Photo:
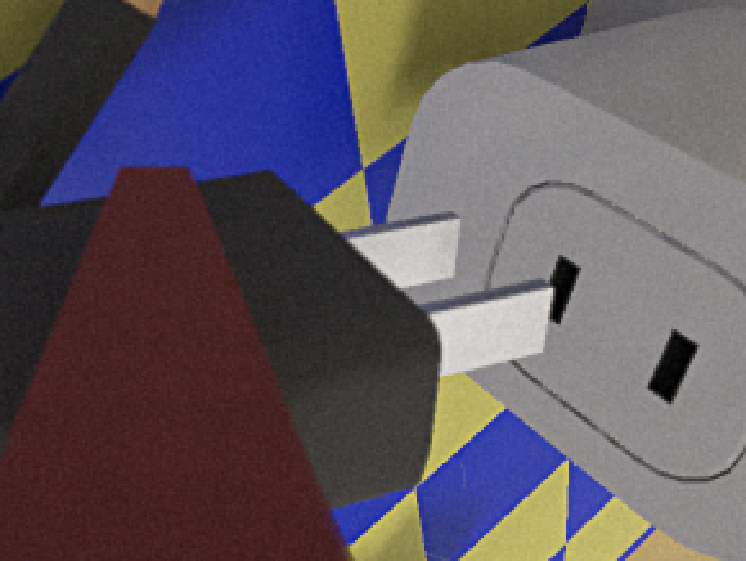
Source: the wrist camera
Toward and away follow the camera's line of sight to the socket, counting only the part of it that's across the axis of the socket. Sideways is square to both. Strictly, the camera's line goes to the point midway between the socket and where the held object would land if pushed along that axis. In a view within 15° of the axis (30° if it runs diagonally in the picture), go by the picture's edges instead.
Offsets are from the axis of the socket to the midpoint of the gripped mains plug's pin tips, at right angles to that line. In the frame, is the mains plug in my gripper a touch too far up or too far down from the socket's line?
up
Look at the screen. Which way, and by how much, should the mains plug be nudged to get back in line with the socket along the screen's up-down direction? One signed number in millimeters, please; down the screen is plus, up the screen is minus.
+8.3 mm
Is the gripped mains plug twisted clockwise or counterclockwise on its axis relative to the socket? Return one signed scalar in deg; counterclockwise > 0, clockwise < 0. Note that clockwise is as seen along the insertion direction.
8
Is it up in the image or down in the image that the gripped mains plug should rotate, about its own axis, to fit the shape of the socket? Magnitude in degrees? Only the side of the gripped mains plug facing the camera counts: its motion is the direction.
8° down
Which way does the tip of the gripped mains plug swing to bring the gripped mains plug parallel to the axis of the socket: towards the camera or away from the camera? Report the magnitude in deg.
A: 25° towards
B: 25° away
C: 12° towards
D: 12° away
D
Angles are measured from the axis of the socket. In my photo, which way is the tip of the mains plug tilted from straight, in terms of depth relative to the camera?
Toward the camera
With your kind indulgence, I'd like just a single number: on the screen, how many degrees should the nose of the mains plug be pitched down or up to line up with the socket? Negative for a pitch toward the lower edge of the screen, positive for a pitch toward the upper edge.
+10°
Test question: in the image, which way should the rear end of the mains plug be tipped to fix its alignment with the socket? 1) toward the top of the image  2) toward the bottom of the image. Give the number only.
2
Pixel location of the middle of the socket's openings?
(613, 327)
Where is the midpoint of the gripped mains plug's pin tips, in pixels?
(498, 276)
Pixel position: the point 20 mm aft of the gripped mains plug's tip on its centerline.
(296, 319)
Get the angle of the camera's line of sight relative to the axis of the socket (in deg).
39
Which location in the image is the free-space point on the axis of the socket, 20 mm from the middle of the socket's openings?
(480, 394)
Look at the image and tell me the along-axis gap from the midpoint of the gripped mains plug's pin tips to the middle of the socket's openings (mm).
15.7
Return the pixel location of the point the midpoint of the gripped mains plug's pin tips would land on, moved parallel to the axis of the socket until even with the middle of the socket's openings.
(602, 233)
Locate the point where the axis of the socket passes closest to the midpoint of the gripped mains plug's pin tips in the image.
(511, 378)
